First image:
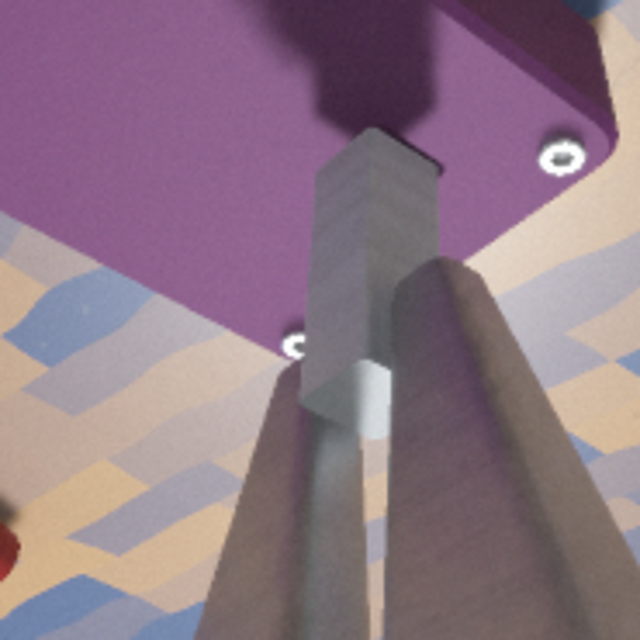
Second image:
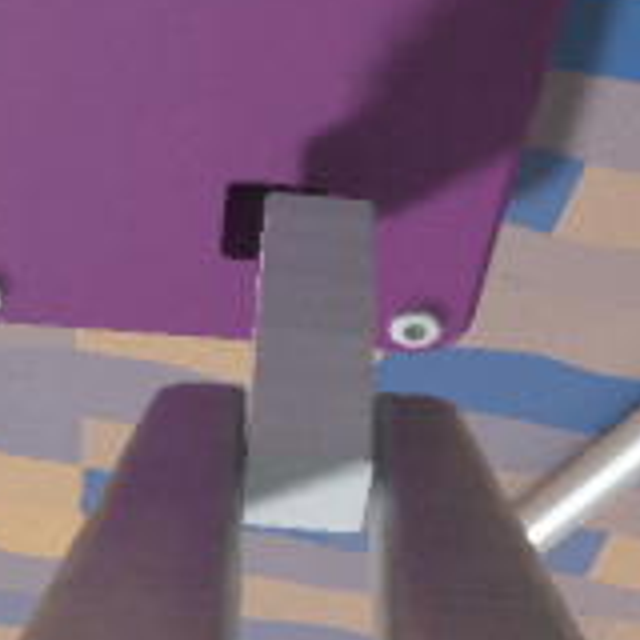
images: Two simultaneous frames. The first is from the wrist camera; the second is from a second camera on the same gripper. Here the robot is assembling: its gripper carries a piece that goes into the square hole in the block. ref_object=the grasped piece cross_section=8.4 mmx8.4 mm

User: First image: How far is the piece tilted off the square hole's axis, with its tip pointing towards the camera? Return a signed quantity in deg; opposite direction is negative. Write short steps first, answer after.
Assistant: Tip at (376, 171)
20 mm back along its center line: (371, 350)
If it were straight, that would be at (377, 345)
The difference has a component of 4.7 px further from the camera
At about 7.57 px/mm, that's 4.7 / 7.57 = 0.6 mm
Its tail end leans asin(0.6 / 20) = 2° that way, so its tip points nearer to the camera
Answer: 2
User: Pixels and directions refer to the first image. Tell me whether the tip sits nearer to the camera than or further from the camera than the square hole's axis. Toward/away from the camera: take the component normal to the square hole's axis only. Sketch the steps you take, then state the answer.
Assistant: The first image: tip at (376, 171), square hole at (383, 171)
The second image: tip at (315, 234), square hole at (277, 224)
Let g be the gap along the axis, d the offset away from the first image's camera, and s the offset to the right in the first image
s ≈ -0.6 mm
In the first image it looks 0.0 mm out along the axis: 0.71 g + 0.71 d = 0.0
In the second image it looks 3.1 mm across the axis (right is positive): -0.8 d + 0.6 s = 3.1
Solving: g = 4.3 mm, d = -4.3 mm
Answer: Nearer
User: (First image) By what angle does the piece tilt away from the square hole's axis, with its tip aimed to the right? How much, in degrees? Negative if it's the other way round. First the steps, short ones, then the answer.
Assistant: Tip at (376, 171)
20 mm back along its center line: (371, 350)
If it were straight, that would be at (377, 345)
The difference has a component of 6.1 px to the left
At about 12.34 px/mm, that's 6.1 / 12.34 = 0.5 mm
Its tail end leans asin(0.5 / 20) = 1° that way, so its tip points to the right
Answer: 1
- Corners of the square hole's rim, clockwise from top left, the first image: (316, 174), (379, 122), (450, 168), (386, 217)
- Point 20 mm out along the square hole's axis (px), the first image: (385, 336)
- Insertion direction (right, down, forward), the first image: [0.00, -0.69, 0.72]
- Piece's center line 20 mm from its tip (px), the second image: (307, 435)
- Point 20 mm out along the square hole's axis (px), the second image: (275, 414)
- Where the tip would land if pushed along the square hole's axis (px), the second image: (315, 197)
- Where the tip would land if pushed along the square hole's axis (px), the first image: (376, 139)
